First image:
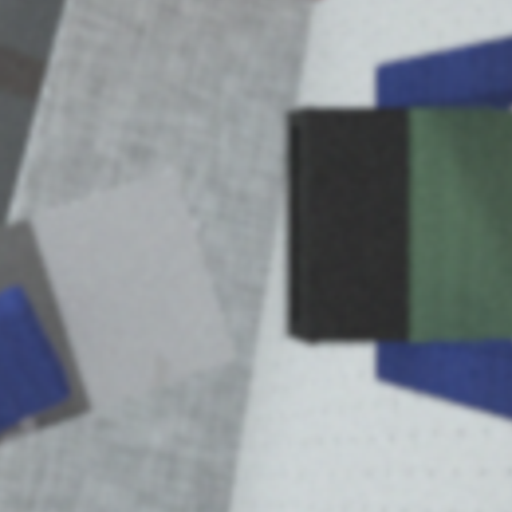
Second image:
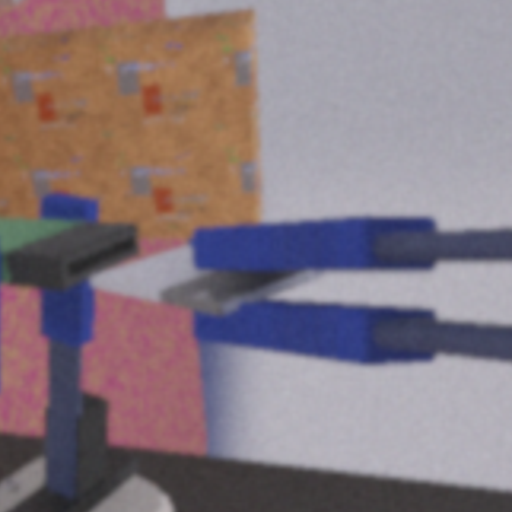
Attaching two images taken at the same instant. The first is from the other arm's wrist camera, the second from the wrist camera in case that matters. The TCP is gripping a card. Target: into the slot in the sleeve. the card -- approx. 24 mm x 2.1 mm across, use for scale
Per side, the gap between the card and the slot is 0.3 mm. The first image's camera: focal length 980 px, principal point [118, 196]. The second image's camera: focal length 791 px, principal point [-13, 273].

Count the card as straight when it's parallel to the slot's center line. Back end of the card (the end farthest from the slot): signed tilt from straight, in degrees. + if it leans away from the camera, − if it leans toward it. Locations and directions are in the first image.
3°
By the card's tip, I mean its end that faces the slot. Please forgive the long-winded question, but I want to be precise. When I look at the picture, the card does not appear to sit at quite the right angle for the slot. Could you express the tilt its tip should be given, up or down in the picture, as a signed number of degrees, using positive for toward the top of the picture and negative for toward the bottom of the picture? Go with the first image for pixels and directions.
-18°
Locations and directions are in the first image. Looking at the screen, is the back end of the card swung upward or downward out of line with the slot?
downward
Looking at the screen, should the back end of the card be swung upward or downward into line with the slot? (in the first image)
upward
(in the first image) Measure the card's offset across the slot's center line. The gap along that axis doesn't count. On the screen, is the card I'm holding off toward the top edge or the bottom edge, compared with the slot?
bottom
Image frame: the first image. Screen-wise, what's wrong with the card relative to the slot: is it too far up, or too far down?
It's too far down on the screen.
